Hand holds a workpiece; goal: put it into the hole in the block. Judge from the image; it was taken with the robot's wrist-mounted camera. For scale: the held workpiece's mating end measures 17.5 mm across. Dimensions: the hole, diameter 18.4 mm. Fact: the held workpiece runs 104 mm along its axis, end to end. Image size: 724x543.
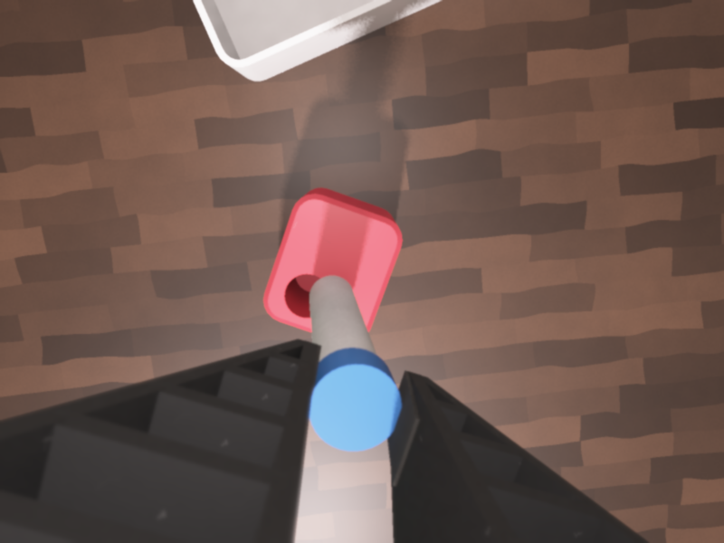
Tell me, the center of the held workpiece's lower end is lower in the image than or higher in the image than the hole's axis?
higher
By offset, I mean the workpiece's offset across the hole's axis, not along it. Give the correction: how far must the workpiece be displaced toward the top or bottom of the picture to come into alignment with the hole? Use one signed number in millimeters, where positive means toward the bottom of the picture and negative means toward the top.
+1.3 mm
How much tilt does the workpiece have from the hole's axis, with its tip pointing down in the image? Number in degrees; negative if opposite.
-0.7
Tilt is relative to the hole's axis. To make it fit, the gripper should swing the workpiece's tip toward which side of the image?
Right
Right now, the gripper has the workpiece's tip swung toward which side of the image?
Left
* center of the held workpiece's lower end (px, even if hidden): [331, 296]
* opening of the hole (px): [307, 296]
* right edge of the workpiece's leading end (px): [351, 296]
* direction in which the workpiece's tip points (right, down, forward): [-0.09, -0.20, 0.98]
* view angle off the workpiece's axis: 14.4°
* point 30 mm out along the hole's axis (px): [300, 315]
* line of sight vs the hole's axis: 14.1°
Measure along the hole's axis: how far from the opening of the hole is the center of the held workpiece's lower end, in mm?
Unclear from nearly end-on: about 0 to 13 mm. A look from the side would help.
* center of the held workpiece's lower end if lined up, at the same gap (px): [305, 300]
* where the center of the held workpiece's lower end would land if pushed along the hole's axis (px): [332, 293]
